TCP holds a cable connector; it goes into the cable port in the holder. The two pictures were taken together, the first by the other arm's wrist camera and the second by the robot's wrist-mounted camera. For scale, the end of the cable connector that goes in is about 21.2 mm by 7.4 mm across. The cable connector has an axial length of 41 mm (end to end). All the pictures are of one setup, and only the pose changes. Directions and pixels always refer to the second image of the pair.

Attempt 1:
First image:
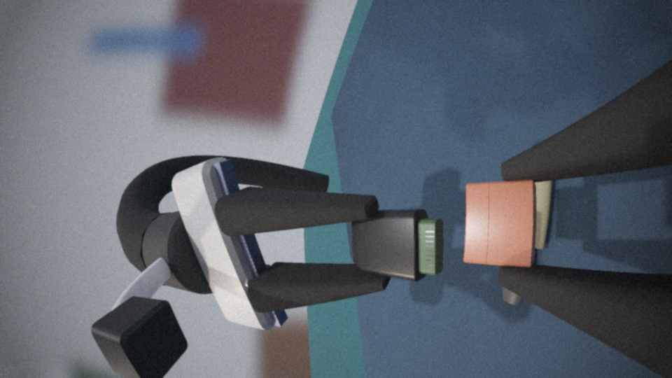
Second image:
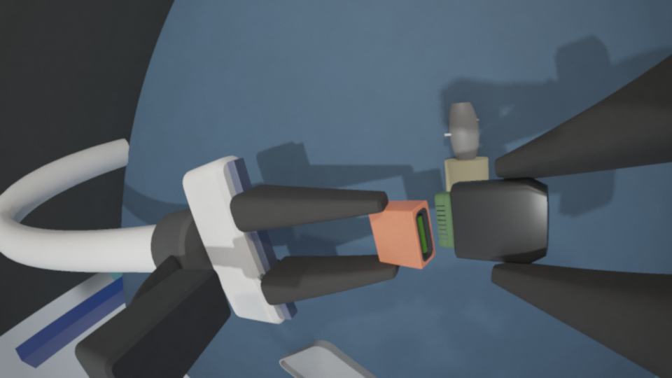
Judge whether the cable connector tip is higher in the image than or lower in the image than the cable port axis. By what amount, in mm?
higher, 6.7 mm
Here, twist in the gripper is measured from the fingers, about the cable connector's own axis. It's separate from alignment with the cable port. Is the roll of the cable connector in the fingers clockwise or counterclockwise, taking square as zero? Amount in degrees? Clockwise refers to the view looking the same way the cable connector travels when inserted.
counterclockwise, 16°
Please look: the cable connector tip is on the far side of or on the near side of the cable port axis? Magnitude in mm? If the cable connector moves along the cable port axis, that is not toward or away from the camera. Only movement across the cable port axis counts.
near side, 7.4 mm
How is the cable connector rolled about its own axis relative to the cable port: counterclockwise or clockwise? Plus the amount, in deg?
clockwise, 7°
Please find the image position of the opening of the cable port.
x=424, y=235
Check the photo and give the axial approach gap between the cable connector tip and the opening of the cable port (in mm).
11.2 mm

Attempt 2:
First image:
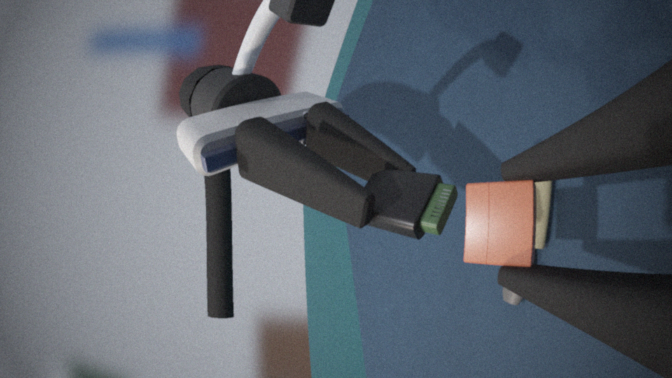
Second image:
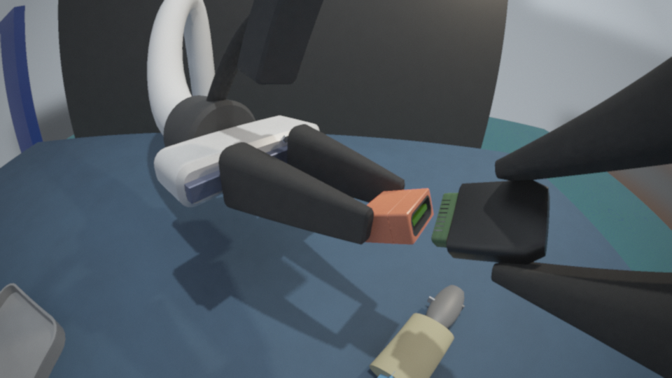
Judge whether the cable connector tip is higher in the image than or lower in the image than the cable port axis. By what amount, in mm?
lower, 2.2 mm
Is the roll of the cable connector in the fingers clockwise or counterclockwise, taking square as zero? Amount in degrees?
clockwise, 28°
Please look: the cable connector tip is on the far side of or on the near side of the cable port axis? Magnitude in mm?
near side, 4.3 mm
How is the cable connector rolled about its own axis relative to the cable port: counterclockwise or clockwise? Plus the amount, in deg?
counterclockwise, 35°
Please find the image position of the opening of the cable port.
x=422, y=214
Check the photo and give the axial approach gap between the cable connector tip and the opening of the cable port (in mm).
9.8 mm

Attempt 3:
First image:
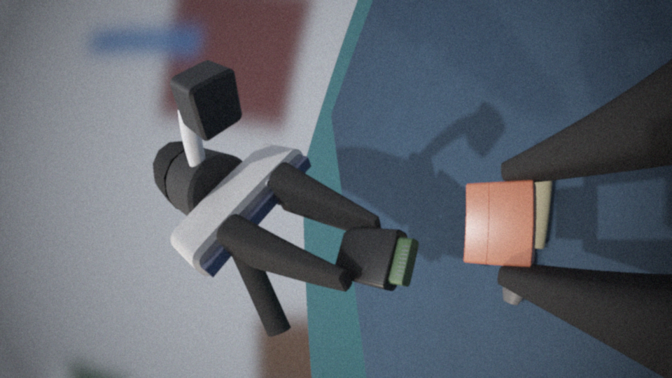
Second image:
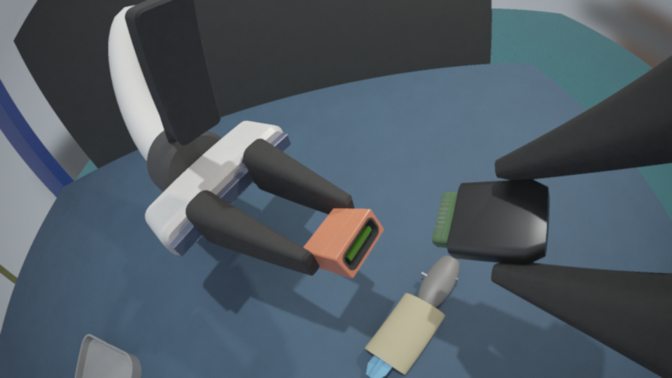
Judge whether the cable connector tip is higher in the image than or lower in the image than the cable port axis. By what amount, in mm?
higher, 12.0 mm
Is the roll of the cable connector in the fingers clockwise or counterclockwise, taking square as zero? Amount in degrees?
clockwise, 24°
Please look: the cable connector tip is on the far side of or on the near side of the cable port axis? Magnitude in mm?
far side, 14.1 mm
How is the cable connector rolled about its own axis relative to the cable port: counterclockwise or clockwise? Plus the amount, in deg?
counterclockwise, 18°
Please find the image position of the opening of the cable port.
x=362, y=243
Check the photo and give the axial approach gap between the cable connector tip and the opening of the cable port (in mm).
27.8 mm

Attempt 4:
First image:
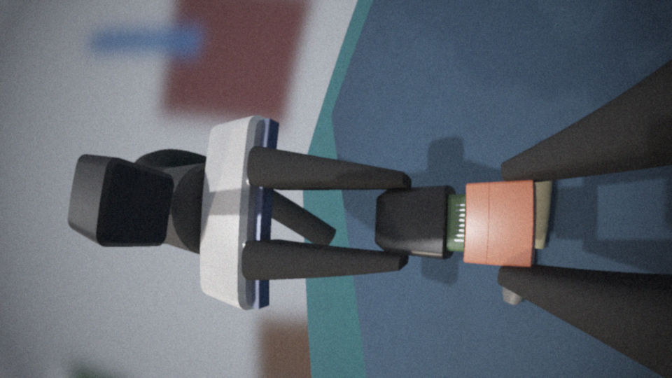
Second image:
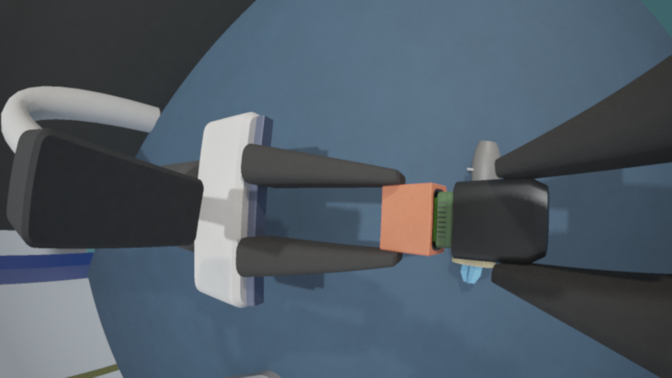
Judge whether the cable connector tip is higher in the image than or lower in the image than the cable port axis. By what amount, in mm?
0.0 mm
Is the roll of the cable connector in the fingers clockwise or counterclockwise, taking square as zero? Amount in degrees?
0°
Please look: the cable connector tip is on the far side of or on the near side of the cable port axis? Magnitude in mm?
0.0 mm
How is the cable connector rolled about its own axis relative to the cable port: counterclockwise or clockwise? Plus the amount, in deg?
0°
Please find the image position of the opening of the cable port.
x=438, y=219
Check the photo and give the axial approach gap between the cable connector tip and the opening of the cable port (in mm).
1.1 mm

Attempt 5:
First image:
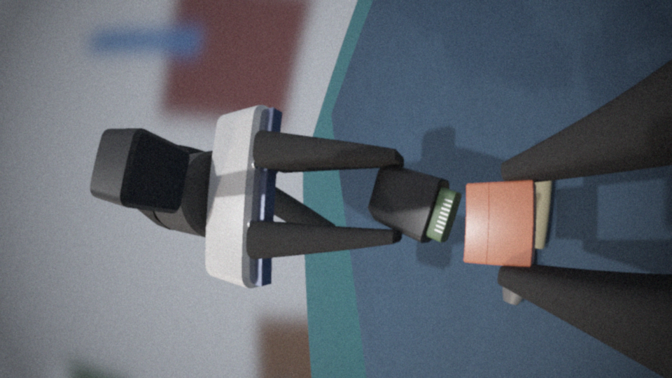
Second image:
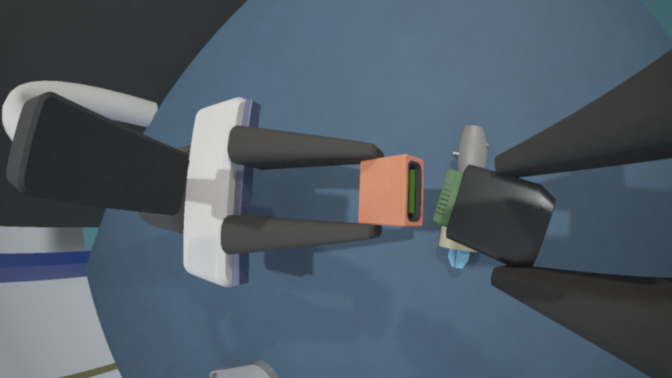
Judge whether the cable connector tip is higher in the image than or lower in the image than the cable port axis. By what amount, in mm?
lower, 2.3 mm
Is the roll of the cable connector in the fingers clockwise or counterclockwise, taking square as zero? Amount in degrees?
0°
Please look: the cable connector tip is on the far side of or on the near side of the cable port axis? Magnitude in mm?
far side, 5.1 mm
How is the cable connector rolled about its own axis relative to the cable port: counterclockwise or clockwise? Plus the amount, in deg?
0°
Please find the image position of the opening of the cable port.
x=414, y=191
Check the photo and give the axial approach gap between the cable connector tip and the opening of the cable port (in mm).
10.3 mm
